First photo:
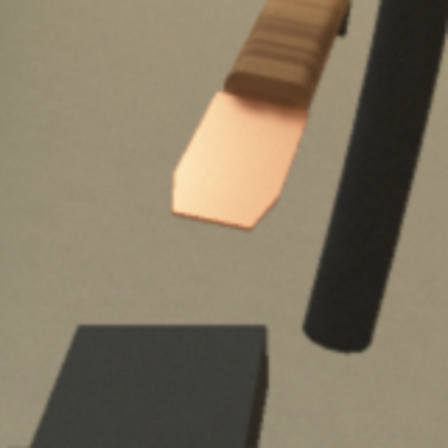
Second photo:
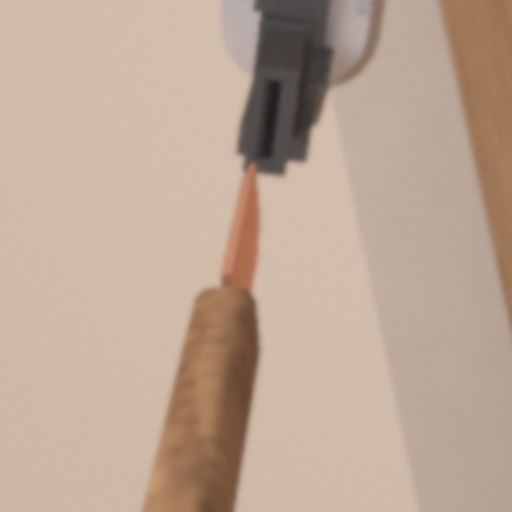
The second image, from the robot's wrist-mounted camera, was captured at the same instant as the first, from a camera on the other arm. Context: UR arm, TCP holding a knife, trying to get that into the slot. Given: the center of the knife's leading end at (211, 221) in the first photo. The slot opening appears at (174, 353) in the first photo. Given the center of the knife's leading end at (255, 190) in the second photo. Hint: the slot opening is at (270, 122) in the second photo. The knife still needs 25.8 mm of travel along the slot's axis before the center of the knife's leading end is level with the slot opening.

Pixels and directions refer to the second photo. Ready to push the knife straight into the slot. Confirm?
Not yet. Swing the knife's rear end 6 degrees toward the camera, pivoting on its tip. Turn it 10 degrees clockwise, as seen from its rear end. Then slide it straight in.
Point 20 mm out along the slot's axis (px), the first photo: (204, 247)
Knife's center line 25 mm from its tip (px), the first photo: (254, 125)
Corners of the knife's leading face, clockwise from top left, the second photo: (251, 162), (255, 162), (260, 217), (256, 218)
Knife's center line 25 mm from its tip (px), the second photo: (235, 289)
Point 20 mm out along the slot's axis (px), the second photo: (259, 173)
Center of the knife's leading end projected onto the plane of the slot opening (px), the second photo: (270, 122)
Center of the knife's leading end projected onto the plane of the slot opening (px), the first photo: (174, 354)
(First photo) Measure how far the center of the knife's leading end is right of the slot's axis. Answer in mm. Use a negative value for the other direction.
0
